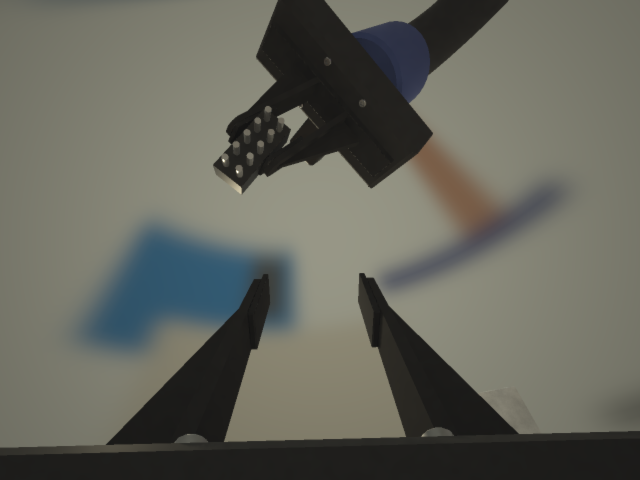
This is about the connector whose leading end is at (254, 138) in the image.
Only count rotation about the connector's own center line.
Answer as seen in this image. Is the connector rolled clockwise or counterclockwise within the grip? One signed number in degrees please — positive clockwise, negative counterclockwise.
-8.7
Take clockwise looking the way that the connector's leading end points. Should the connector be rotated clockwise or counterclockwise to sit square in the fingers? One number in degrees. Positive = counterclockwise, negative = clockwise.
8.7
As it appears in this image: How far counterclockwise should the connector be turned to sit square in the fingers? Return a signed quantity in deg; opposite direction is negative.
-8.7
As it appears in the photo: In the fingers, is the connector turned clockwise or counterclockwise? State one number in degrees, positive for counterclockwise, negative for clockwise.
8.7
